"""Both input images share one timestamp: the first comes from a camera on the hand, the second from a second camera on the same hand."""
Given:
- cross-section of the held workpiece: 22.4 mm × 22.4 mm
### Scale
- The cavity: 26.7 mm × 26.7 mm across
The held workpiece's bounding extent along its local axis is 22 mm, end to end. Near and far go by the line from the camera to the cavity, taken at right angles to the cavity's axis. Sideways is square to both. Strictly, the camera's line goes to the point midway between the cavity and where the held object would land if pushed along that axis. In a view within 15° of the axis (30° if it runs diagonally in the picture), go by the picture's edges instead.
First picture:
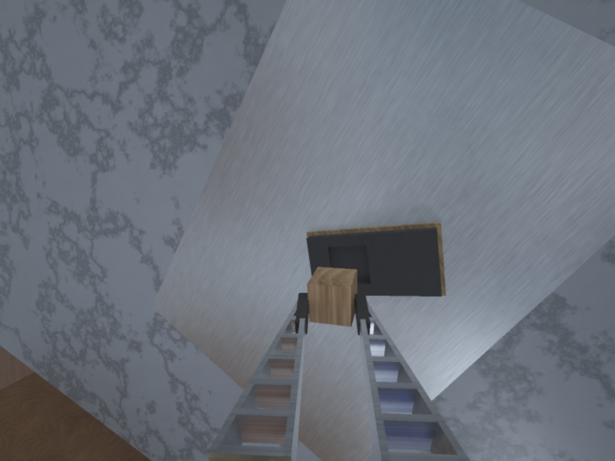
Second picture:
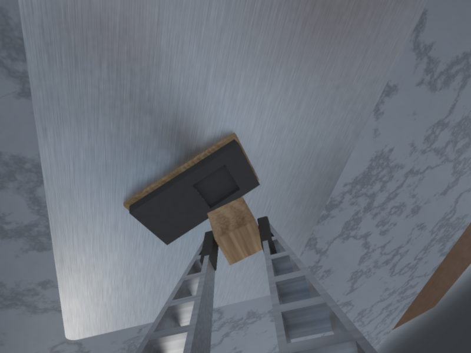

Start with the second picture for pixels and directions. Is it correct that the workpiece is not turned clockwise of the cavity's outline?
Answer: No
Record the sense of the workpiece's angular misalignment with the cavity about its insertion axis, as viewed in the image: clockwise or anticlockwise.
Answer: clockwise
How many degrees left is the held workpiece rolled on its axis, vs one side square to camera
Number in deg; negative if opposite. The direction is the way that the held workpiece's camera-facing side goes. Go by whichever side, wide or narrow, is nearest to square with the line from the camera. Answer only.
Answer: 3
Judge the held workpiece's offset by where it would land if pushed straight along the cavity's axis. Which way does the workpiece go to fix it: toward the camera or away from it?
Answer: Away from the camera, 1.5 mm.
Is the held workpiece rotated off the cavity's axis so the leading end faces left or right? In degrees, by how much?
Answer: right, 4°
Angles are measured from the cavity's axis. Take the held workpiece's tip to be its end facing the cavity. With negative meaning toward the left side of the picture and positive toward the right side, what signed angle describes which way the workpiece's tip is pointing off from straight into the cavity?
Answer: +4°
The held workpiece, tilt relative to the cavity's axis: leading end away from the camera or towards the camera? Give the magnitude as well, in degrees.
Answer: away, 5°
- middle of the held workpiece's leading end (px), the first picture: [337, 285]
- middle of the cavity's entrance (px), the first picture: [349, 265]
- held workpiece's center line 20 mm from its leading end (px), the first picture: [330, 303]
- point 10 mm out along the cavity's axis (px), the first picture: [345, 269]
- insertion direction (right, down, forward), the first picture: [0.36, -0.20, 0.91]
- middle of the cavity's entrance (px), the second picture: [217, 187]
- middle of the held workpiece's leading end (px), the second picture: [231, 217]
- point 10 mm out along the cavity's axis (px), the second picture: [221, 195]
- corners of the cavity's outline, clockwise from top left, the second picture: [192, 185], [225, 164], [240, 189], [210, 208]
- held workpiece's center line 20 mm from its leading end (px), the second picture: [241, 240]
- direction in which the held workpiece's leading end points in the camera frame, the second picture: [-0.27, -0.46, 0.84]
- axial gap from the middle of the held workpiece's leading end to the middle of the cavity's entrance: 34.3 mm
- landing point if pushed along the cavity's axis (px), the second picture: [214, 187]
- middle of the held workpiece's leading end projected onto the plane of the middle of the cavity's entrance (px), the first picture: [351, 267]
